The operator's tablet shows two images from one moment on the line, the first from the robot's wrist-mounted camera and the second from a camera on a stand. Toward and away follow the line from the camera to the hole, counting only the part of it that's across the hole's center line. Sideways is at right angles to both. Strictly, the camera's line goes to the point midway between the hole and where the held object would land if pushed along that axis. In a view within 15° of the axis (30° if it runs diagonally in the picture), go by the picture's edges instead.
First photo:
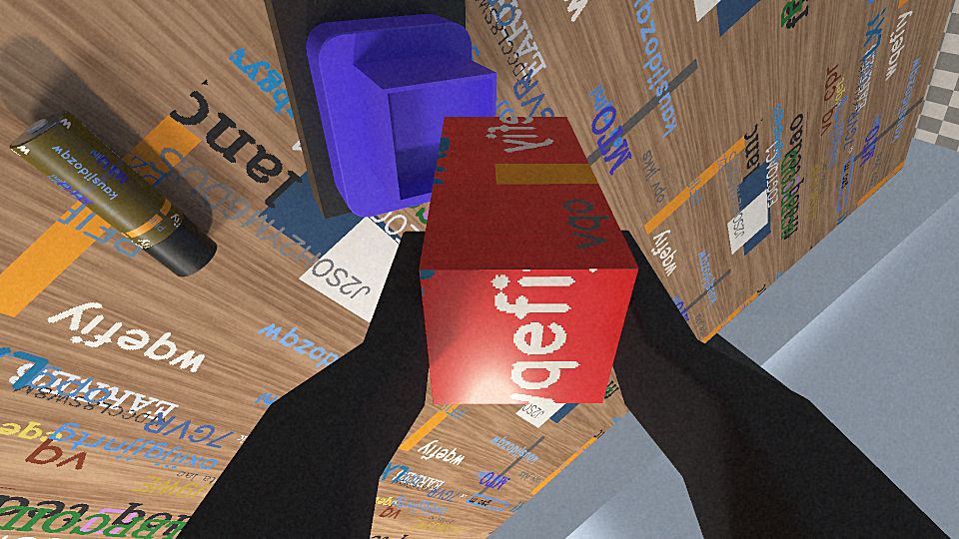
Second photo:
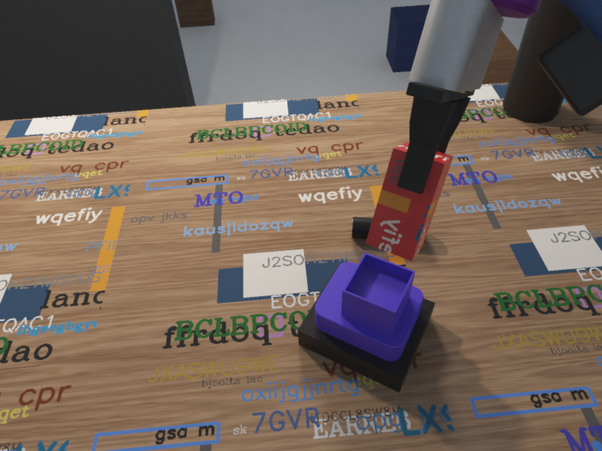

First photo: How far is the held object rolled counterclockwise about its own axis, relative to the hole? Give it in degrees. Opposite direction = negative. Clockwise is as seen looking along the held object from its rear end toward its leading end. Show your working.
Across its leading end, its midline runs from [446, 173] to [560, 172]
Matched to the hole, that would run from [446, 173] to [560, 172]
So it's rolled about 0°
Answer: 0
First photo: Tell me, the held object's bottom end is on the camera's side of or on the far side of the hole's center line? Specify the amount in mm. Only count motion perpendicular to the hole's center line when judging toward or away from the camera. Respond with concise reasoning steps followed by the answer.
The first photo: leading end at [503, 173], hole at [445, 140]
The second photo: leading end at [394, 244], hole at [379, 281]
Let g be the gap along the axis, d the offset away from the first photo's camera, and s the offset downward in the first photo
s ≈ -3.4 mm
In the first photo it looks 17.3 mm out along the axis: 0.53 g + 0.85 d + 0.02 s = 17.3
In the second photo it looks 24.6 mm out along the axis: 0.6 g - 0.4 d + 0.7 s = 24.6
Solving: g = 41.4 mm, d = -5.4 mm
Answer: 5.4 mm to the camera's side
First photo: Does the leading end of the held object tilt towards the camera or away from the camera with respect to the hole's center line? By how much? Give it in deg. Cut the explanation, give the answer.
21° away
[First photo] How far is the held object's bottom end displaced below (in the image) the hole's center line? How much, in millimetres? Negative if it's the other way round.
-3.4
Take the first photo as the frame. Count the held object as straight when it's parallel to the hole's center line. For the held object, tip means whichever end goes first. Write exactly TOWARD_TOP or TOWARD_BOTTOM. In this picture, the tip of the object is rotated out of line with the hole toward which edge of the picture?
TOWARD_TOP
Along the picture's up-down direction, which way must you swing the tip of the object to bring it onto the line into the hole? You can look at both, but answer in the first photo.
Downward
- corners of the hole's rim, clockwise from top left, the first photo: [387, 93], [493, 77], [491, 177], [400, 200]
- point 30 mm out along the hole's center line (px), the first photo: [487, 176]
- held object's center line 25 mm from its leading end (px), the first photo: [508, 221]
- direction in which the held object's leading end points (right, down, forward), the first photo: [-0.01, -0.61, 0.80]
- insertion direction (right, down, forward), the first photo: [-0.47, -0.55, 0.69]
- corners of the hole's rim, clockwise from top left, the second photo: [365, 254], [412, 272], [394, 310], [345, 290]
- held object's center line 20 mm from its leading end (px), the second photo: [403, 216]
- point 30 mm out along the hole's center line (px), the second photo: [383, 254]
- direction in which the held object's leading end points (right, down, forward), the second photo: [-0.21, 0.90, 0.38]
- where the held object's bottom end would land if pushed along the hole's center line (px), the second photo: [388, 282]
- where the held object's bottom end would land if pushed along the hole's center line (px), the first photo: [440, 123]
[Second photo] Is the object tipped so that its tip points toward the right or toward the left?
Its tip points toward the left.
